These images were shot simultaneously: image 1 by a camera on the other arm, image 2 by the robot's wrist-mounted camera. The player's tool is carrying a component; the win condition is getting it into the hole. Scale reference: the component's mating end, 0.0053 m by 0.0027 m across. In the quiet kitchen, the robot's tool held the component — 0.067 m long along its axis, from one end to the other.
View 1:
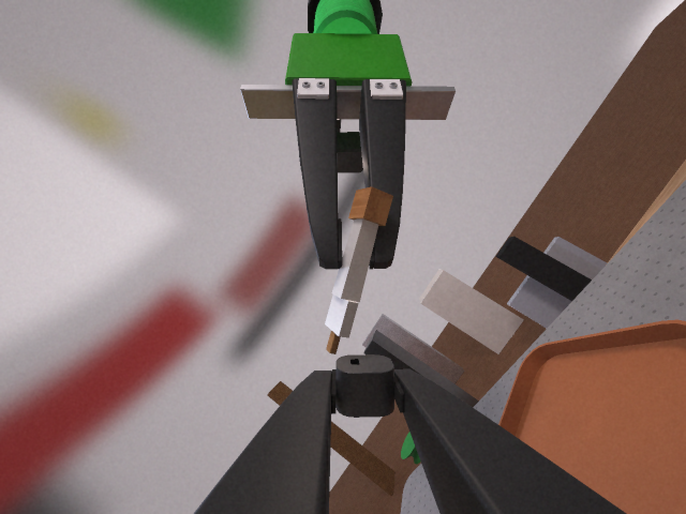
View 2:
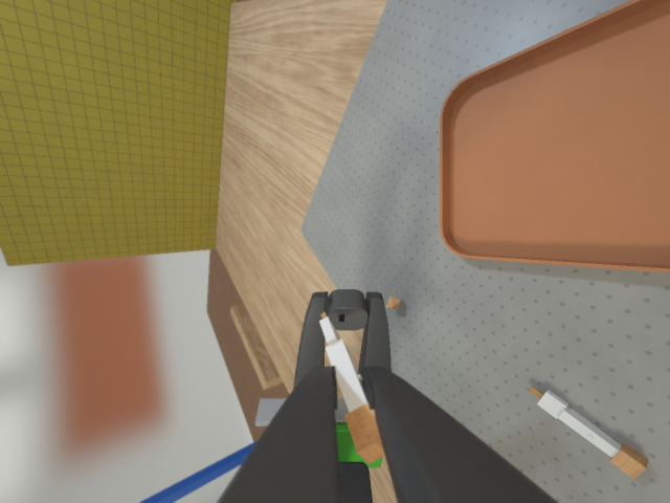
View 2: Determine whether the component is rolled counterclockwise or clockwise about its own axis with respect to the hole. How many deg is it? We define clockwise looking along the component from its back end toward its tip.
Hard to tell from this view: probably between 10° counterclockwise and 45° counterclockwise. A closer look or another angle would help.

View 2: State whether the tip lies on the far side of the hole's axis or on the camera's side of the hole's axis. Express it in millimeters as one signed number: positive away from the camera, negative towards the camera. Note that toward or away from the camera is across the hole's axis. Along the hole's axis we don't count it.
-4.9
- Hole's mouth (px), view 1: (354, 361)
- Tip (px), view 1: (330, 351)
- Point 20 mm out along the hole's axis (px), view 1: (354, 310)
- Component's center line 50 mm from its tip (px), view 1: (363, 232)
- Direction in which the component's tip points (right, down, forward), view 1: [-0.27, 0.96, -0.01]
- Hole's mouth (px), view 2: (341, 318)
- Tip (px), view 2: (324, 315)
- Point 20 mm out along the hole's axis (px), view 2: (343, 347)
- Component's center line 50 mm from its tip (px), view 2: (358, 403)
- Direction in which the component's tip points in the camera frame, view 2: [-0.29, -0.49, 0.82]
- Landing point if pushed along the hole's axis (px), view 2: (324, 312)
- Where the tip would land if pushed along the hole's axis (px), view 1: (330, 357)
